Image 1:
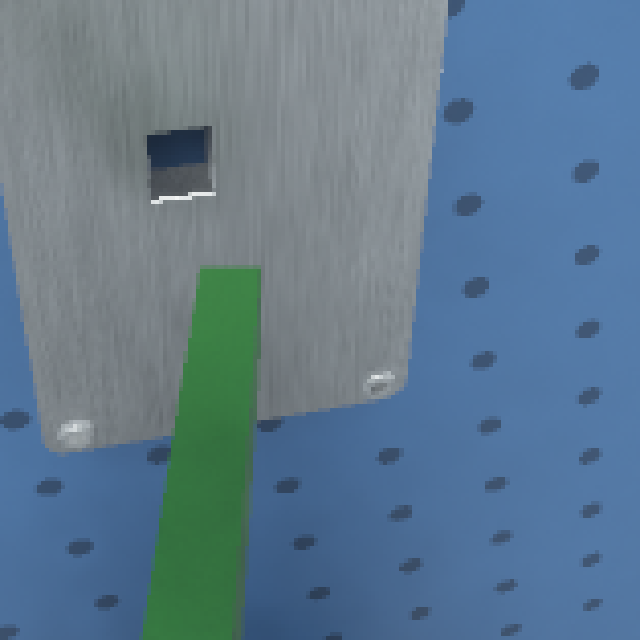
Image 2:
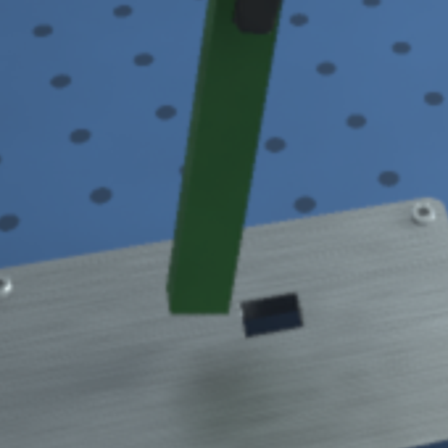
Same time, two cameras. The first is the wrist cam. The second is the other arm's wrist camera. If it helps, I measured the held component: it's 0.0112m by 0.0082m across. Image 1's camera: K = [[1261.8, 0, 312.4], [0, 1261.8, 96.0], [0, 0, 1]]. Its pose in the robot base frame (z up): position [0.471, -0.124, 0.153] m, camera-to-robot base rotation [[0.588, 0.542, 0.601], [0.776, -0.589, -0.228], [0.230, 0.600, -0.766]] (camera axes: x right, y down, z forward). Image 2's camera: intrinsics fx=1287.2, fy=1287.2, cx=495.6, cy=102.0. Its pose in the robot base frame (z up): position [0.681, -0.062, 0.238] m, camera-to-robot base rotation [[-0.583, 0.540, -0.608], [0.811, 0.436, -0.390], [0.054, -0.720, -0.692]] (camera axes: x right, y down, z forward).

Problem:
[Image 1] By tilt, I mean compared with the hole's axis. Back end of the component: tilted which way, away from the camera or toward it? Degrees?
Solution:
Toward the camera, 16.5°
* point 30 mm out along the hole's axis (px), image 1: [218, 323]
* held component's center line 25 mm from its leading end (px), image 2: [213, 196]
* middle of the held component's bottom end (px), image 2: [196, 304]
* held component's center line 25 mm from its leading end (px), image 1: [218, 413]
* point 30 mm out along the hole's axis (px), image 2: [260, 218]

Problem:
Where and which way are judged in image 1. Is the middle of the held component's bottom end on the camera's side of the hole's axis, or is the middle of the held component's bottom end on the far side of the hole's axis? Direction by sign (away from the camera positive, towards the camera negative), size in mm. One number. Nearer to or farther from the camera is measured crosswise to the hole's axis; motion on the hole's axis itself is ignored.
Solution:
15

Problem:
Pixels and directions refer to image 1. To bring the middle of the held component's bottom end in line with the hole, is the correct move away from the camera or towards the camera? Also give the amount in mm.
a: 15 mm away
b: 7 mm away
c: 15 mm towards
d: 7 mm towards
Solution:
c

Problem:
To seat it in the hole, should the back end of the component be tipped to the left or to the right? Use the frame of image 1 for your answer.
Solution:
right

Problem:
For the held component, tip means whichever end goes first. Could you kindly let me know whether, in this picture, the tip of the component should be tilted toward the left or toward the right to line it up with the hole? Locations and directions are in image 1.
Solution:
The tip should be tilted toward the left.
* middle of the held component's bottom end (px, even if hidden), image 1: [231, 300]
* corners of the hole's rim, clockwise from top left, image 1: [146, 135], [212, 127], [214, 192], [150, 200]
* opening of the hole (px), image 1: [181, 164]
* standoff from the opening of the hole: 13 mm

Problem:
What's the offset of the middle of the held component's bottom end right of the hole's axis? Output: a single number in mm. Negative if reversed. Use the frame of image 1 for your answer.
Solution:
2
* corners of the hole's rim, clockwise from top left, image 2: [239, 302], [296, 291], [303, 326], [244, 337]
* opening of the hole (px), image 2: [271, 314]
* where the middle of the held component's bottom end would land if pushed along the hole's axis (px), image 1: [214, 234]
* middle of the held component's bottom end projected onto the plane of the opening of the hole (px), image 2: [203, 344]
